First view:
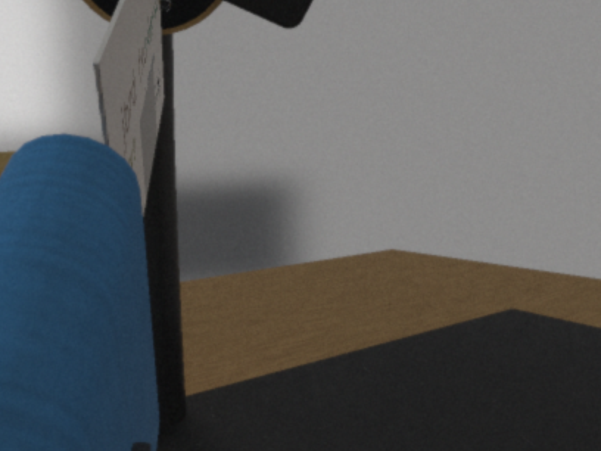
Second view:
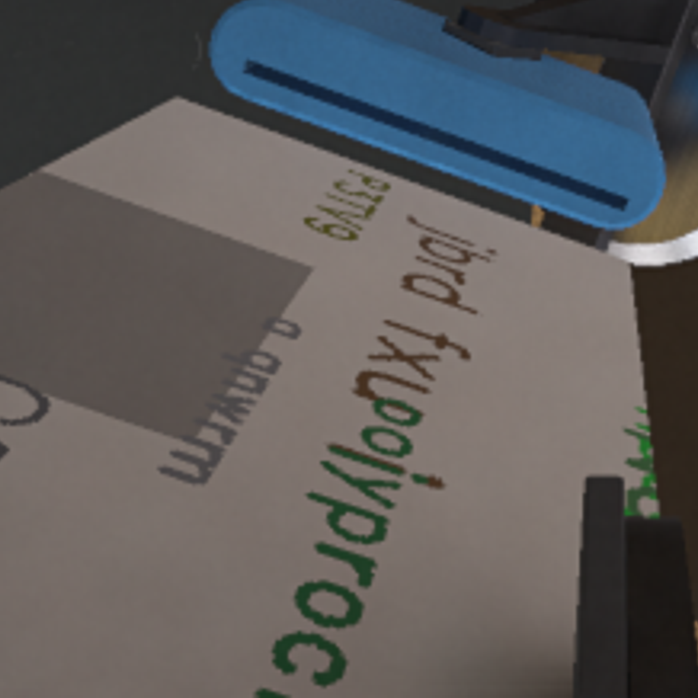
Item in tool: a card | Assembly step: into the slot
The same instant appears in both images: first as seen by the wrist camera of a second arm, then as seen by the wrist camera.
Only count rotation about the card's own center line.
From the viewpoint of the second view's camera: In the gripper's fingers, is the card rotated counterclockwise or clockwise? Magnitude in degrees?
clockwise, 18°

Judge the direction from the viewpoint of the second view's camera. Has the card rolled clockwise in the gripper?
yes

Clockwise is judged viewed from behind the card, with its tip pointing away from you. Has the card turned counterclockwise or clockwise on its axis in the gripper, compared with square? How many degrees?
clockwise, 18°

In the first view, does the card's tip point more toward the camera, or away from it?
toward
